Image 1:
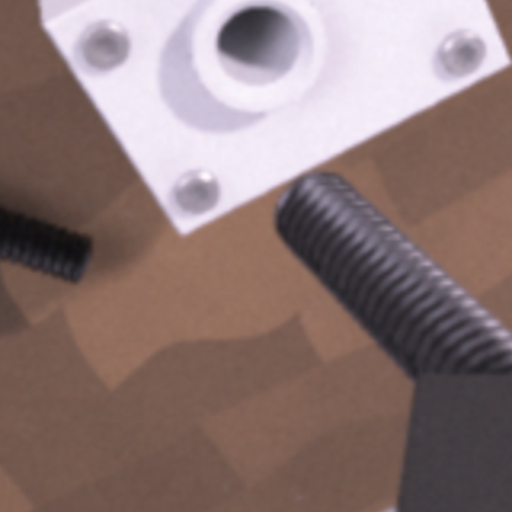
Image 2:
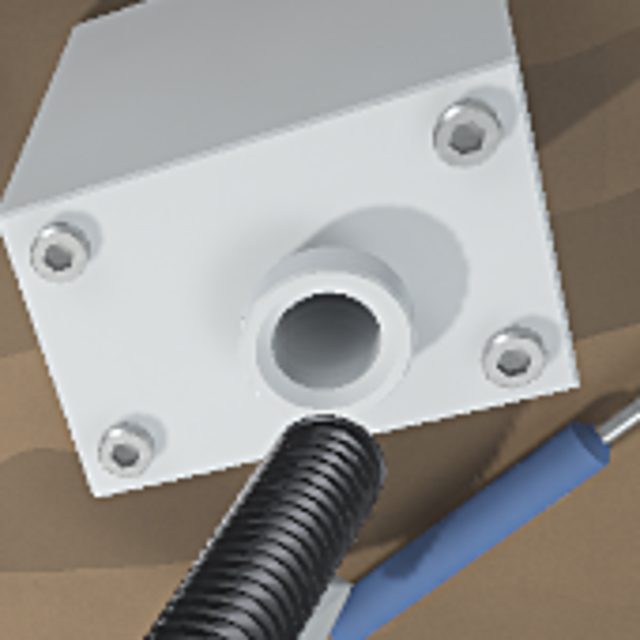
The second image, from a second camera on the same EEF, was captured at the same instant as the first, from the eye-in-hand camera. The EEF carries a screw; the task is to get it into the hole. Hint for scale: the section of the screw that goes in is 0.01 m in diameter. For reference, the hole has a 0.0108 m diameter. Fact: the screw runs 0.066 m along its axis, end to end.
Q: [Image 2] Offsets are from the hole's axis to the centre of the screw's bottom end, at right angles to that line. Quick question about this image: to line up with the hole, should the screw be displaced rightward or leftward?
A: It should be displaced leftward.
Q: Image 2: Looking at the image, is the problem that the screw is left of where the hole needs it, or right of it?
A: It's right of it.
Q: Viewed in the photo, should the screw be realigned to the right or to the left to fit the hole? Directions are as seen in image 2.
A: Left
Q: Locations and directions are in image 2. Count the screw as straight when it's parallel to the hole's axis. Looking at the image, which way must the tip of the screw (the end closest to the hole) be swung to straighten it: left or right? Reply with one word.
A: left
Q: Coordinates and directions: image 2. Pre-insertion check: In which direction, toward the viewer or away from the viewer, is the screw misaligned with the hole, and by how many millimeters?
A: Toward the viewer, 4.7 mm
